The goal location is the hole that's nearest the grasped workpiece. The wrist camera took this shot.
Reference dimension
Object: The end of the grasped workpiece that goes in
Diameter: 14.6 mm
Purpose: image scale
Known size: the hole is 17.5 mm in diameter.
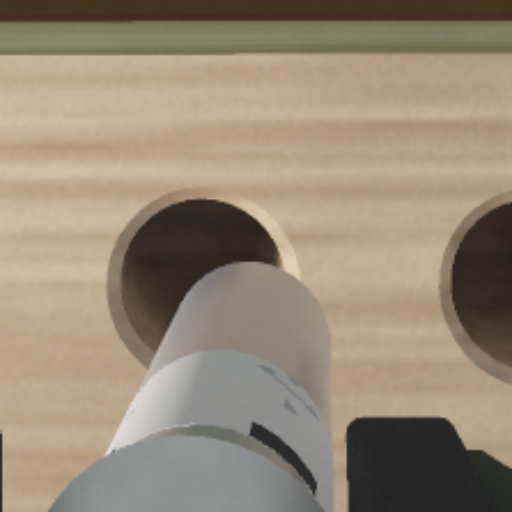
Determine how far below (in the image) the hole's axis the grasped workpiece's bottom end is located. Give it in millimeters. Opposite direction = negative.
0
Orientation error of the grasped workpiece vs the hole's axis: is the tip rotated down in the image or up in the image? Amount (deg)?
Down, 3 deg
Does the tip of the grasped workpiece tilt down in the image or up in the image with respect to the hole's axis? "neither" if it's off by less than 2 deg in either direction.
Down
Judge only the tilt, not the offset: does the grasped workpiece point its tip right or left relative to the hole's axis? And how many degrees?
Right, 5 deg
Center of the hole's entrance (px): [203, 286]
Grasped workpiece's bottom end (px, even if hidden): [251, 342]
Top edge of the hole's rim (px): [202, 201]
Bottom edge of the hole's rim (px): [204, 373]
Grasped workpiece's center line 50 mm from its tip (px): [219, 483]
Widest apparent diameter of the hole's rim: 172 px
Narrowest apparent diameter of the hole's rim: 166 px
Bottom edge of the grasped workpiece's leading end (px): [252, 417]
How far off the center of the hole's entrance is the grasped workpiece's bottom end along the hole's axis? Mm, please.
Unclear when looking along the axis: roughly 7 to 27 mm. A look from the side would help.
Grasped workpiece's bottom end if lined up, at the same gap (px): [208, 338]
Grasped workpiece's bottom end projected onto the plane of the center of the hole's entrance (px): [241, 290]
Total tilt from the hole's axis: 6 deg
